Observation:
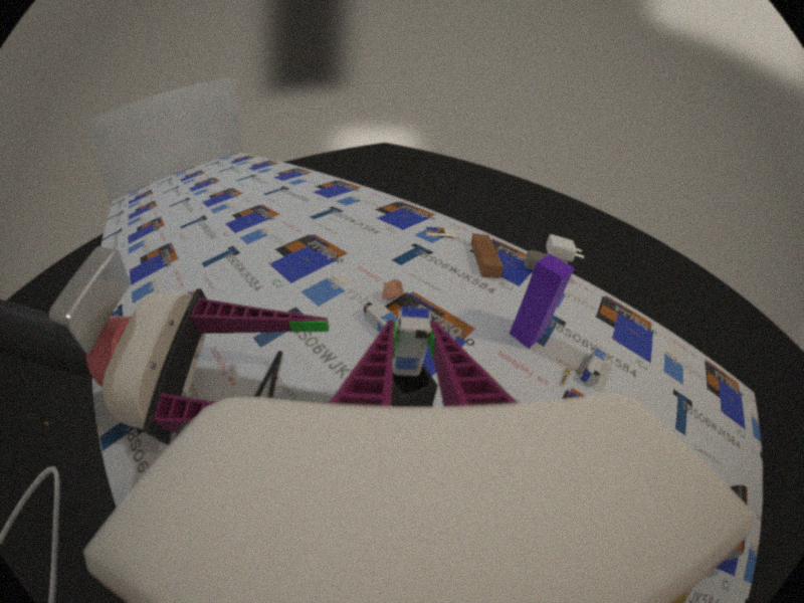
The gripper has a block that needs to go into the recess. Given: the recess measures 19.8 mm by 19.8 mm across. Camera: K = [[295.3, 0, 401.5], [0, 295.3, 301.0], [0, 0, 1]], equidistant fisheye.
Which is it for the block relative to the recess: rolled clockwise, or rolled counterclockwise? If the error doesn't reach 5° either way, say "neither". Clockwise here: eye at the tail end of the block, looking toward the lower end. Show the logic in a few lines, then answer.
Across its lower end, its midline runs from (394, 363) to (417, 365)
Matched to the recess, that would run from (395, 368) to (416, 360)
So it's rolled about 27° clockwise
So: Clockwise
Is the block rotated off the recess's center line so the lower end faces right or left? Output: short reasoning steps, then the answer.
Lower end at (406, 364)
30 mm back along its center line: (412, 333)
If it were straight, that would be at (409, 329)
The difference has a component of 3.0 px right
At about 1.95 px/mm, that's 3.0 / 1.95 = 1.5 mm
Its tail end leans asin(1.5 / 30) = 3° that way, so its lower end points left
So: Left
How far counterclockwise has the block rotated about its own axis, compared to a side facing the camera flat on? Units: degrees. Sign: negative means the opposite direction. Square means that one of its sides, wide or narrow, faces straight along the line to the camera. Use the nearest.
9
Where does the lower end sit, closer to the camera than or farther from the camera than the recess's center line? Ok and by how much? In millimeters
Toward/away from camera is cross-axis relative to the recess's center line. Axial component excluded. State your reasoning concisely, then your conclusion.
Lower end at (406, 364), recess at (409, 377)
Gap along the axis ≈ 3.8 mm
Pushed straight in, it lands at (405, 368)
Its miss has a component of 8.1 px farther from the camera
Scale that way ≈ 1.35 px/mm
Offset = 8.1 / 1.35 = 6.0 mm
So: 6.0 mm farther
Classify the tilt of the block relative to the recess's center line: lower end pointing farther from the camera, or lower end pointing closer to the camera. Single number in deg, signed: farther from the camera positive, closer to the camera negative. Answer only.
6
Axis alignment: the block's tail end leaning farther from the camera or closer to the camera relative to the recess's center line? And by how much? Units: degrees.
6° closer
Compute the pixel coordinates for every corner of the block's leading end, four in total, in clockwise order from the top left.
(394, 354), (417, 355), (417, 375), (394, 373)
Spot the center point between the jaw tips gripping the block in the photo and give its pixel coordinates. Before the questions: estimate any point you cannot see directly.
(411, 329)
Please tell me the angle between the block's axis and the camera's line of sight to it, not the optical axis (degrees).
32
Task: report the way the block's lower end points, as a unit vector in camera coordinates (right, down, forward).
[-0.09, 0.69, 0.72]
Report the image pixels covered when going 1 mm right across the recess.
1.7
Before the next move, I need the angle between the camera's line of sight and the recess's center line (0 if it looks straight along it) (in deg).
35
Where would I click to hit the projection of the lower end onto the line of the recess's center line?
(410, 373)
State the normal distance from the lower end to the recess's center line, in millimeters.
6.7
